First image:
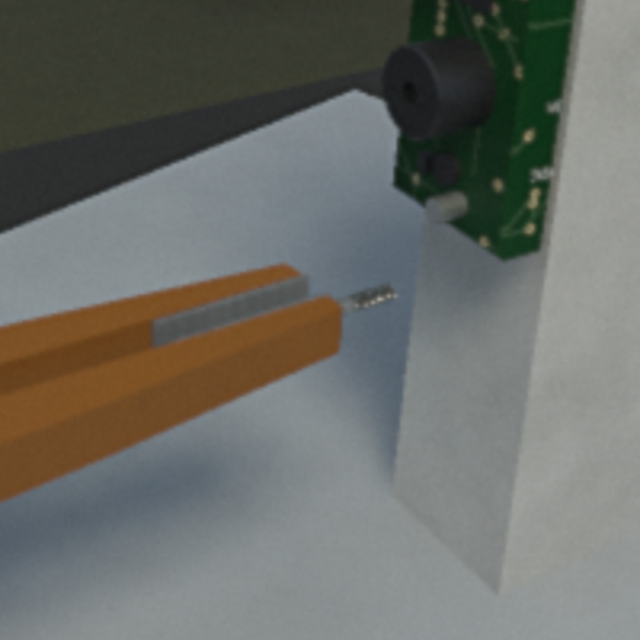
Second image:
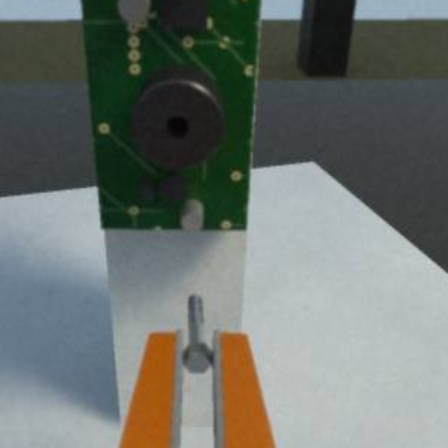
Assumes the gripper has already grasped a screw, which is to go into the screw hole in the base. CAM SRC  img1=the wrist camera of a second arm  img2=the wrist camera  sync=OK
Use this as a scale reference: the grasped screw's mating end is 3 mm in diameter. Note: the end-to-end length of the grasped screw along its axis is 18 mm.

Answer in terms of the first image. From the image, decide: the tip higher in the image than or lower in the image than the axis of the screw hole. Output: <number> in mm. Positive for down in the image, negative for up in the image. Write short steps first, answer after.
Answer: Tip at (391, 291), screw hole at (409, 92)
Gap along the axis ≈ 1.9 mm
Pushed straight in, it lands at (400, 289)
Its miss has a component of 188.7 px down in the image
Scale that way ≈ 5.98 px/mm
Offset = 188.7 / 5.98 = 31.6 mm
Answer: 31.6

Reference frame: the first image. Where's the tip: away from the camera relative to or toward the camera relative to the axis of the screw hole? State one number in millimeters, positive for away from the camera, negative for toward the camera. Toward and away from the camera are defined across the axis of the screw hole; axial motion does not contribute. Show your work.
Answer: The first image: tip at (391, 291), screw hole at (409, 92)
The second image: tip at (195, 299), screw hole at (177, 127)
Let g be the gap along the axis, d the offset away from the first image's camera, and s the offset downward in the first image
s ≈ 31.5 mm
In the first image it looks 9.5 mm out along the axis: 0.81 g + 0.59 d - 0.04 s = 9.5
In the second image it looks 7.0 mm across the axis (right is positive): -0.79 d + 0.62 s = 7.0
Solving: g = 1.7 mm, d = 15.9 mm
Answer: 15.9
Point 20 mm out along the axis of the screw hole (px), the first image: (309, 112)
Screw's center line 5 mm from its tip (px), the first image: (368, 298)
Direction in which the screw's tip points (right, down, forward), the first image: [0.80, -0.13, 0.58]
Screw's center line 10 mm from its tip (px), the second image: (196, 332)
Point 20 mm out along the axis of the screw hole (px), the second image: (172, 175)
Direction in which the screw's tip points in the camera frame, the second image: [-0.03, -0.51, 0.86]
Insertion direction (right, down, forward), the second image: [0.00, -0.51, 0.86]
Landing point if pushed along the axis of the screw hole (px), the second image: (195, 294)
